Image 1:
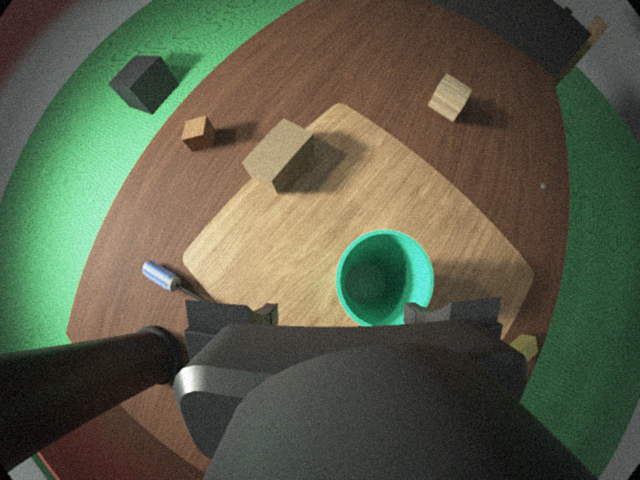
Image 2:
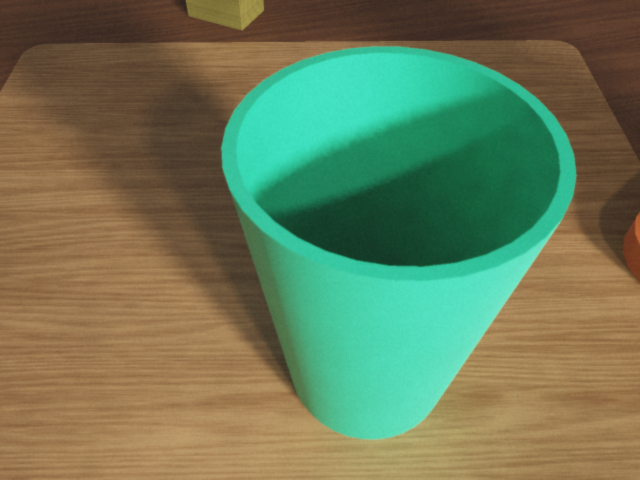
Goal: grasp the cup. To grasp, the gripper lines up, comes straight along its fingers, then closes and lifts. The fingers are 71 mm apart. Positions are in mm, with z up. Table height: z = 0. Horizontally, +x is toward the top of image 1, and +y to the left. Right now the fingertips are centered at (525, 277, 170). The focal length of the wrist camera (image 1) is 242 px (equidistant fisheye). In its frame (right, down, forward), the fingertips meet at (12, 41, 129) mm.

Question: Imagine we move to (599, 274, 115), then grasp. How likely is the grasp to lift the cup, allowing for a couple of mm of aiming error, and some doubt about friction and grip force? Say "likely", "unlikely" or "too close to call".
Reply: unlikely

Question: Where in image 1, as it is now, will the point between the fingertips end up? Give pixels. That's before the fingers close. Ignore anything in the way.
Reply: (339, 215)

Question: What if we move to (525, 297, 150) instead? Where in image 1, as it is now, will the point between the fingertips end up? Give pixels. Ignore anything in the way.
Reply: (307, 310)

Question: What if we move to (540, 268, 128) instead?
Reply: (350, 287)

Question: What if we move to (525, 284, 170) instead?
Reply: (329, 314)

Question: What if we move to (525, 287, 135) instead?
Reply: (324, 309)

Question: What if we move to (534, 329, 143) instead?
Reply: (262, 295)

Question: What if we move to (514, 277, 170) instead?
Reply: (342, 333)

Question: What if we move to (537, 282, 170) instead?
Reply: (332, 292)

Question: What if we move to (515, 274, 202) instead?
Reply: (354, 344)
